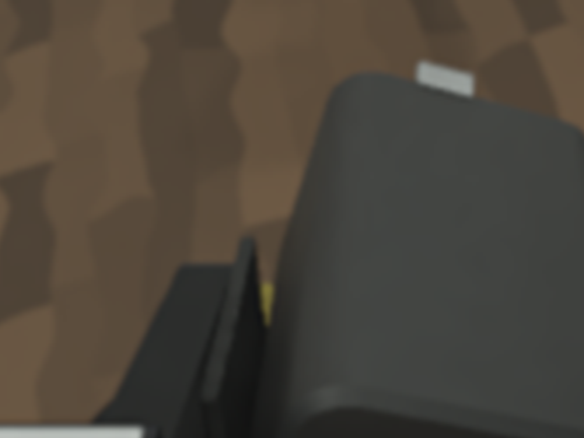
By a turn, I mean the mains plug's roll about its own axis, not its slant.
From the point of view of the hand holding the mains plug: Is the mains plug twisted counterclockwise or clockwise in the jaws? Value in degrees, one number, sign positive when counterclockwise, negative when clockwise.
-18
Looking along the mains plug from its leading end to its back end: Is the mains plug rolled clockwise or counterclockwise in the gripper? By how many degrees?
counterclockwise, 18°
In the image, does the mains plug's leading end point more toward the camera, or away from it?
away
